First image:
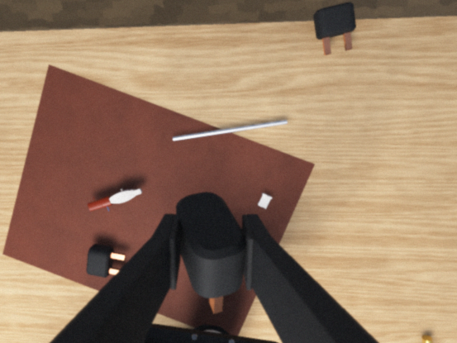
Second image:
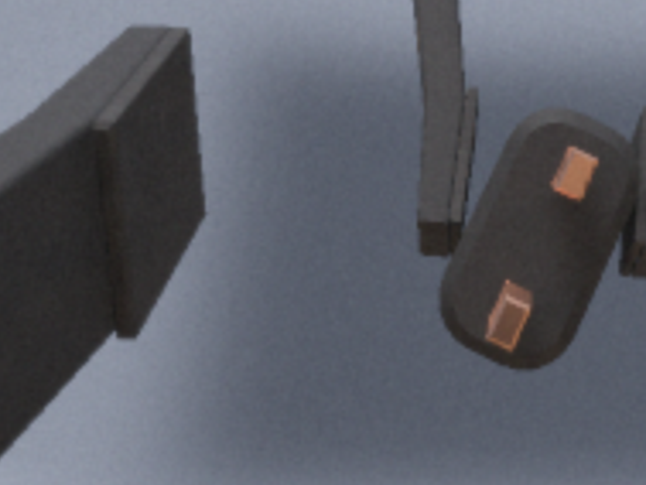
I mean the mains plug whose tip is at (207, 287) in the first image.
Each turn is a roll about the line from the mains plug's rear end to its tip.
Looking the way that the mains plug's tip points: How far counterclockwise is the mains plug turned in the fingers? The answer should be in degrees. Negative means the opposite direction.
+19
